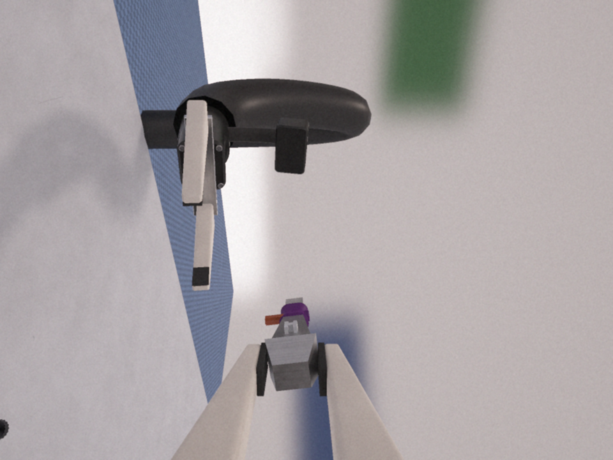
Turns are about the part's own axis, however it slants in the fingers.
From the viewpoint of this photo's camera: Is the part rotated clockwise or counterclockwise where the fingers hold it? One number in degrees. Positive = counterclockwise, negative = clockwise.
7.1
